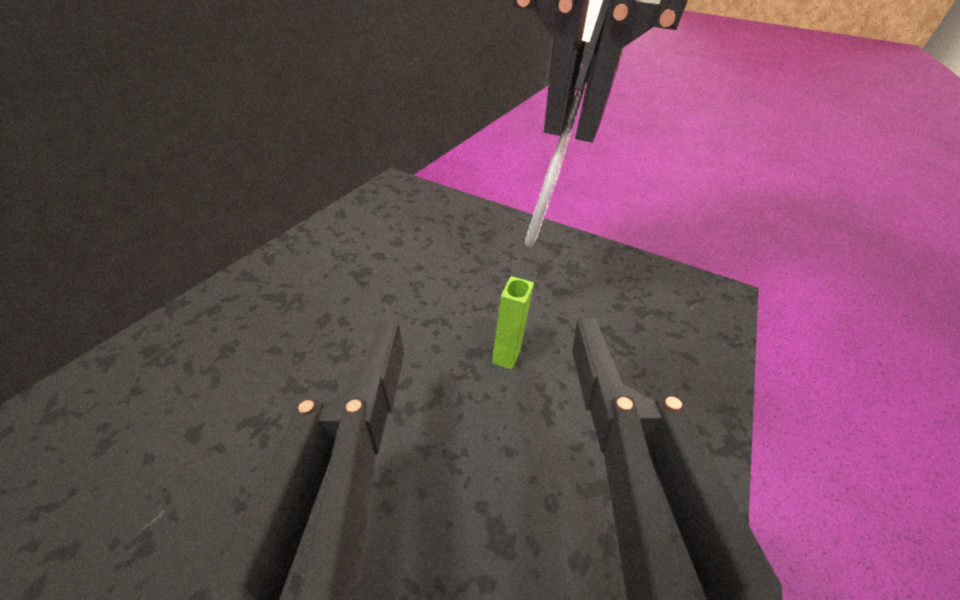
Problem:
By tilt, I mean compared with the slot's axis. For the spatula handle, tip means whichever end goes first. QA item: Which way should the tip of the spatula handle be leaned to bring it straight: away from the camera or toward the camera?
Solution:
The tip should be leaned 3° away from the camera.
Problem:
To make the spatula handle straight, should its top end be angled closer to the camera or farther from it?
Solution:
It should be angled closer to the camera.
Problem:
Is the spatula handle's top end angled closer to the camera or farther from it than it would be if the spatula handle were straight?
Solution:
It's angled farther from the camera.
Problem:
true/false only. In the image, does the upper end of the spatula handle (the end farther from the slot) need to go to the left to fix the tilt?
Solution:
true
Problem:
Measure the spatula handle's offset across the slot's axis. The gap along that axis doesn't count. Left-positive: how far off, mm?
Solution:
-1.7 mm
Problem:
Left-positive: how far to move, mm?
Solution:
1.7 mm
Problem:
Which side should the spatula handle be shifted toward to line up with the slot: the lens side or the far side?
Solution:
the lens side
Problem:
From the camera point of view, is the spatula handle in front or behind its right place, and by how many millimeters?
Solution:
Behind, 33.2 mm
